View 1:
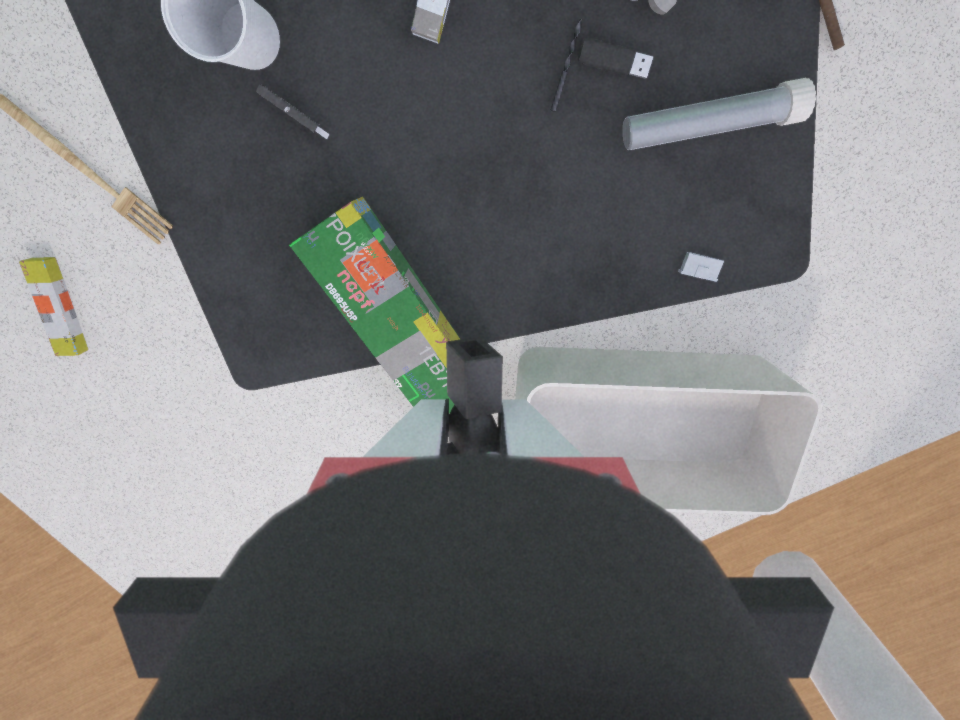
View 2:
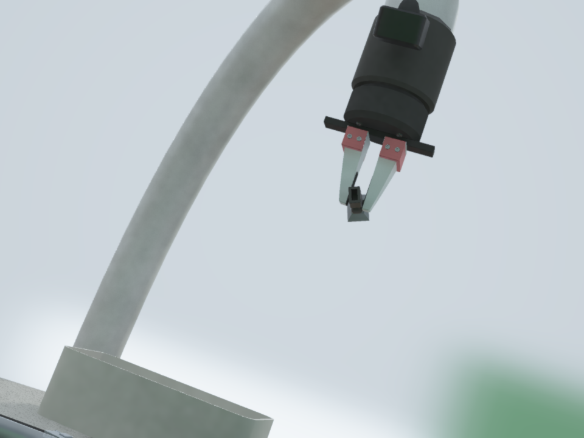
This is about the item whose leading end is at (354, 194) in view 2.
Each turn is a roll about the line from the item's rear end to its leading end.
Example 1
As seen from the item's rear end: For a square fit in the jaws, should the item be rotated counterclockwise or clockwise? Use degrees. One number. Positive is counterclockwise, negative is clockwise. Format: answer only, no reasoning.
21
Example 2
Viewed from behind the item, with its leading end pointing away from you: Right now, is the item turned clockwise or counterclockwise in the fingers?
Clockwise
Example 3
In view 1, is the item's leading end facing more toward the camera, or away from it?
Toward
